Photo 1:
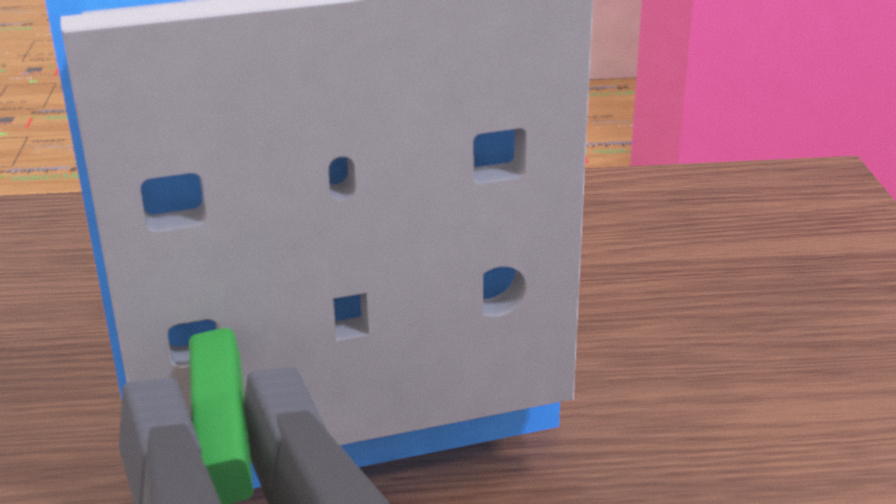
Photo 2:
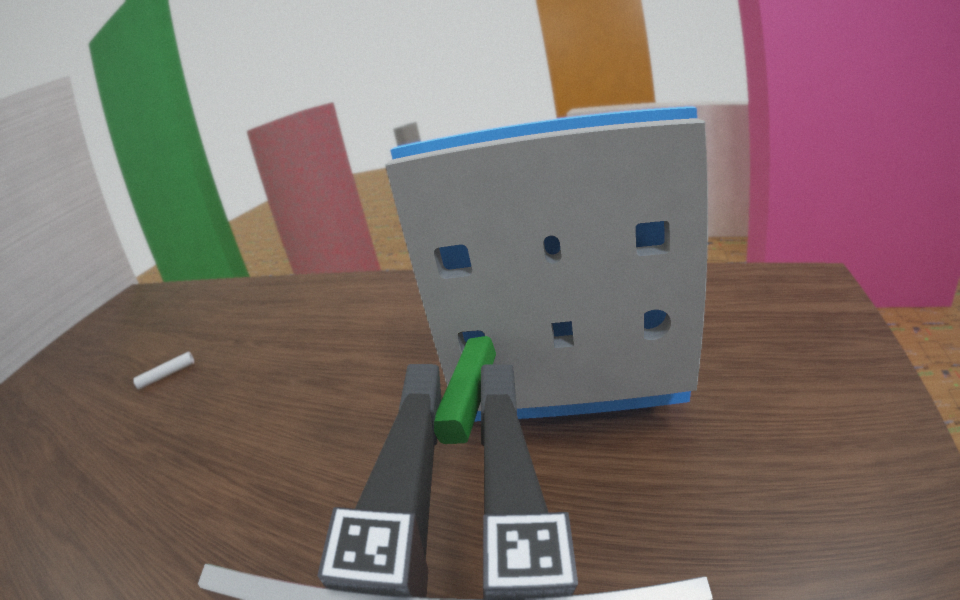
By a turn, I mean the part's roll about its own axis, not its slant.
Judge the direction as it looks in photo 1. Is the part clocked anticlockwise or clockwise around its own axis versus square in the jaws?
anticlockwise
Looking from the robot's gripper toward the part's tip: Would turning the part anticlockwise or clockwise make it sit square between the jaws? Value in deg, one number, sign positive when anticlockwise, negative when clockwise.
-17
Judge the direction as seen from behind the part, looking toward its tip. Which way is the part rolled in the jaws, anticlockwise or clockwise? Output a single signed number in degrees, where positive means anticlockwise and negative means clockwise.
17
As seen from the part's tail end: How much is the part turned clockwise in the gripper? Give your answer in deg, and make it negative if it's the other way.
-17
